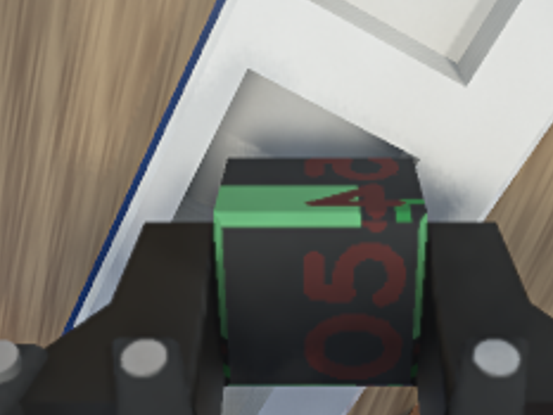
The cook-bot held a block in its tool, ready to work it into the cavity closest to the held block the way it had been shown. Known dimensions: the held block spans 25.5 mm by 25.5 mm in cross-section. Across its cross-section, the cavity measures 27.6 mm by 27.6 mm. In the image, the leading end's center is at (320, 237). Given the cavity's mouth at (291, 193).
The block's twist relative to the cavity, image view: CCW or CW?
CCW

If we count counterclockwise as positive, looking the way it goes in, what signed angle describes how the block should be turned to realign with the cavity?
-28°

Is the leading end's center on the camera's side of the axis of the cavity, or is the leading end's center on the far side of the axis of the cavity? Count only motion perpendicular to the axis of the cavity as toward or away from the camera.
Far side

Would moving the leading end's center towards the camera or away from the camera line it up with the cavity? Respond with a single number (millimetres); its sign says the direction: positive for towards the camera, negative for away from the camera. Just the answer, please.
+4.4

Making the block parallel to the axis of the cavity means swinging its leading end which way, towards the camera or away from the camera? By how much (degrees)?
Towards, 1°

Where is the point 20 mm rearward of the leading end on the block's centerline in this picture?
(320, 307)

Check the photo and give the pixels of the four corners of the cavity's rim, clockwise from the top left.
(247, 68), (420, 159), (329, 302), (168, 225)

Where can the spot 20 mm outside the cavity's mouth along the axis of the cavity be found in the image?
(280, 257)

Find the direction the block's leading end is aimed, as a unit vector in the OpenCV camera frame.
[0.00, -0.48, 0.88]

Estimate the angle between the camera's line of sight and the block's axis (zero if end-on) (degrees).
26°

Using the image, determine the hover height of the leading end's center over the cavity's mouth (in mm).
4.4 mm

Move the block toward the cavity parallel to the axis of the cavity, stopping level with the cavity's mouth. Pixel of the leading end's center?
(321, 224)

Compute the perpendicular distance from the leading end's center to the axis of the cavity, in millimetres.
6.7 mm
